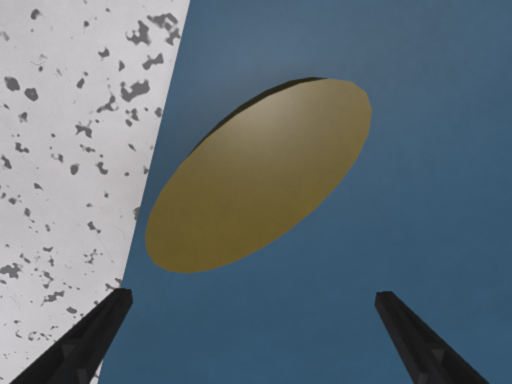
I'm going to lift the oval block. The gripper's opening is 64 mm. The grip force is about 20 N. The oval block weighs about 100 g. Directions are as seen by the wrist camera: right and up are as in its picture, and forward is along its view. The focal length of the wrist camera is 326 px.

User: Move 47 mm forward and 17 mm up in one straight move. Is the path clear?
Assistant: No.
